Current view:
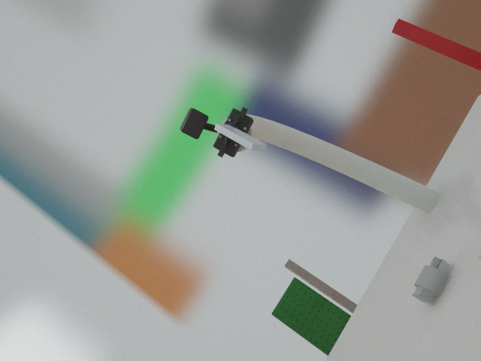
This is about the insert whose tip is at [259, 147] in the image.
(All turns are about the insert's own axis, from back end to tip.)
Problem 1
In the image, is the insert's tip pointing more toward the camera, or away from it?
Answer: toward

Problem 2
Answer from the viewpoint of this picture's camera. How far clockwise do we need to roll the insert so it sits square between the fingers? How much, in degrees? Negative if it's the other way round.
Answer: +18

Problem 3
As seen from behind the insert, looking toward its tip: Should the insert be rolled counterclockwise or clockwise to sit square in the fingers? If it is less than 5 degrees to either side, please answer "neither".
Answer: counterclockwise

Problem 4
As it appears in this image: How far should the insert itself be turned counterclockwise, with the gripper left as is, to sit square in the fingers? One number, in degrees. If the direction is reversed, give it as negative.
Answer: -18
